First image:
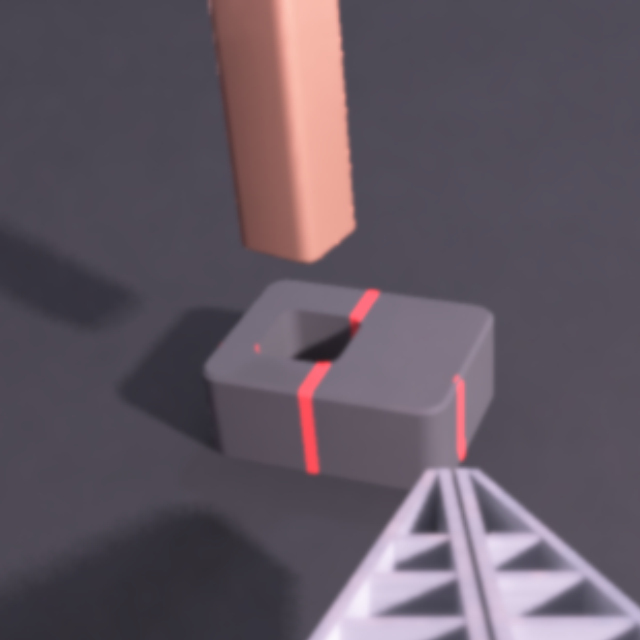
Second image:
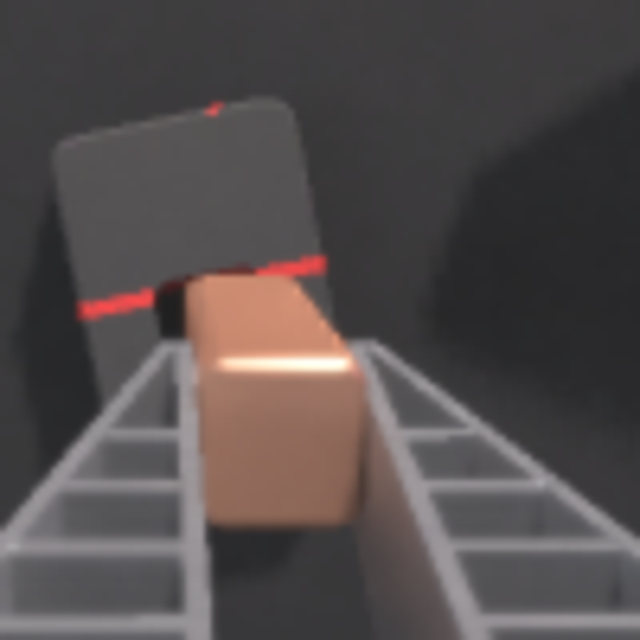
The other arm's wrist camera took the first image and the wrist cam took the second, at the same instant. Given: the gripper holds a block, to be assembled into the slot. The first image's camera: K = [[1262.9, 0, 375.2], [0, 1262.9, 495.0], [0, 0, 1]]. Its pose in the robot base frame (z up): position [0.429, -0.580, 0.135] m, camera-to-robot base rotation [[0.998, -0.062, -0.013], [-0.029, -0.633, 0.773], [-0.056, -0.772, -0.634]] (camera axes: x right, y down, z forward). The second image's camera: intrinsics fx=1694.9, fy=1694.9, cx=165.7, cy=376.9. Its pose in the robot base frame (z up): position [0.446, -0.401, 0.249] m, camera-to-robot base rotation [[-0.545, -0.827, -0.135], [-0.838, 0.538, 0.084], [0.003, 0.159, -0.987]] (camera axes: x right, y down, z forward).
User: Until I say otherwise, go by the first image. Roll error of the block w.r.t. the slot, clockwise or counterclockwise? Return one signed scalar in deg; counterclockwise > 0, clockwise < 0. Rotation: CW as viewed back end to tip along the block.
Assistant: -11
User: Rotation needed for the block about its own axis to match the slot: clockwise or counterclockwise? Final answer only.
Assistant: counterclockwise
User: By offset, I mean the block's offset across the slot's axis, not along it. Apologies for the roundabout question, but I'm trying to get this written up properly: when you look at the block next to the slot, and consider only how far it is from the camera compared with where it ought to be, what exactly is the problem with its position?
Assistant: It's too close to the camera
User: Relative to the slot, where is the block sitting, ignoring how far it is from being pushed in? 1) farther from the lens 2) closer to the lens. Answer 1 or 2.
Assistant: 2
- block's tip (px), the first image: (298, 238)
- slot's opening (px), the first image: (309, 336)
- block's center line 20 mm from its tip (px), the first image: (285, 120)
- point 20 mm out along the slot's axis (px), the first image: (298, 232)
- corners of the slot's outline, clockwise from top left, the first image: (285, 307), (365, 319), (334, 366), (250, 353)
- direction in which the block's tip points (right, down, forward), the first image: [0.06, 0.77, 0.63]
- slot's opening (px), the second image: (215, 327)
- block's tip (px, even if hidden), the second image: (242, 333)
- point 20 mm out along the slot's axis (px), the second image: (220, 348)
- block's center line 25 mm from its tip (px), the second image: (253, 364)
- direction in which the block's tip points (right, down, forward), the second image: [0.00, -0.16, 0.99]
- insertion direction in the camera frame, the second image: [0.00, -0.16, 0.99]
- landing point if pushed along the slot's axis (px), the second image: (235, 313)
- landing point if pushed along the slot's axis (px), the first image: (309, 346)
